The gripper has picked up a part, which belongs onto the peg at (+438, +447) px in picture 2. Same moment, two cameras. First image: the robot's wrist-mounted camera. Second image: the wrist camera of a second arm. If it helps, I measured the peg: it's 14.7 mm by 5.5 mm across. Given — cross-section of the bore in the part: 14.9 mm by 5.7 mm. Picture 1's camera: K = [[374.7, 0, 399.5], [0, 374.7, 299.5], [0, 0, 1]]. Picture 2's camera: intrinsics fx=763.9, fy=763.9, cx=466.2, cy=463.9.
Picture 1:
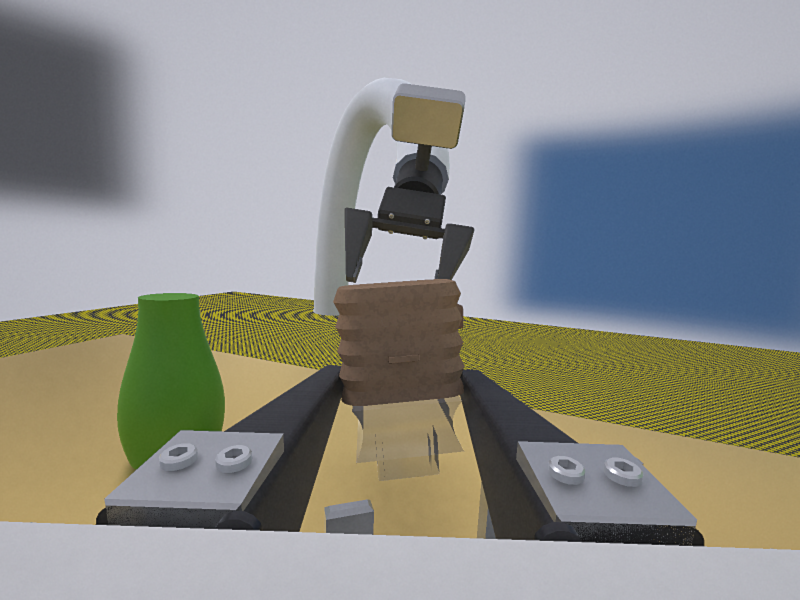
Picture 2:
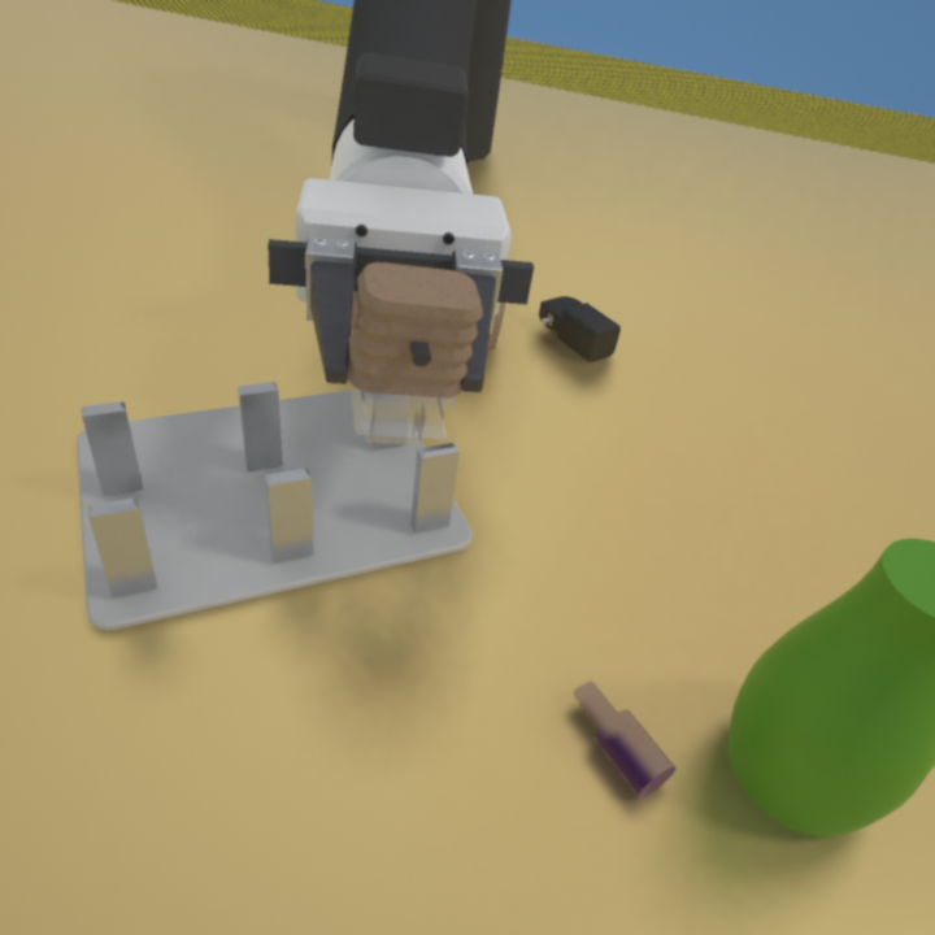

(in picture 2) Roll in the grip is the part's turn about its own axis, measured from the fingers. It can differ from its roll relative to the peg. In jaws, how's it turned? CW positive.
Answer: -6°
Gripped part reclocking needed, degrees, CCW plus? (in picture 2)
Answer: -6°
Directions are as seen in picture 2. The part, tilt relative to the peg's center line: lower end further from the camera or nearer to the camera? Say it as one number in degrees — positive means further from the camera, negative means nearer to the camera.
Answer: 2
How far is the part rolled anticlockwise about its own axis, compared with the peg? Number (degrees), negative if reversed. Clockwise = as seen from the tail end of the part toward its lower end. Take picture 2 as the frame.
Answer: -12
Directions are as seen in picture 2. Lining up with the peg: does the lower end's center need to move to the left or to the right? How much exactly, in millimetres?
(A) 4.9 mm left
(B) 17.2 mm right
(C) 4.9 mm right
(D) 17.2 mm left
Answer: B
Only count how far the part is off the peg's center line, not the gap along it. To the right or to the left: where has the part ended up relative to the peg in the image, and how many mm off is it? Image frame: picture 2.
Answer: To the left, 17.2 mm
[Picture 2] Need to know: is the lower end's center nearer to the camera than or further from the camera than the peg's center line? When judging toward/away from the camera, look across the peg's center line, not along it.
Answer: Nearer
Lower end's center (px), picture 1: (407, 469)
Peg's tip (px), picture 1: (349, 505)
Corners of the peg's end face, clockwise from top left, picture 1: (329, 505), (367, 499), (369, 505), (330, 511)
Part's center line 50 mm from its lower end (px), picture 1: (397, 315)
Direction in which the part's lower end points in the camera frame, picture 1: [0.06, 0.99, 0.11]
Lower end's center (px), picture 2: (391, 434)
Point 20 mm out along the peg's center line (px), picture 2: (443, 403)
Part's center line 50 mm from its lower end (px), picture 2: (416, 313)
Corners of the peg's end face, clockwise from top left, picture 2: (422, 447), (452, 442), (455, 447), (424, 452)
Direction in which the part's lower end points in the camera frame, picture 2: [-0.22, 0.72, 0.66]
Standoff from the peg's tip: 9.4 mm
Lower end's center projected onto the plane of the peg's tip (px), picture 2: (390, 455)
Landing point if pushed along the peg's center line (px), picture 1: (406, 496)
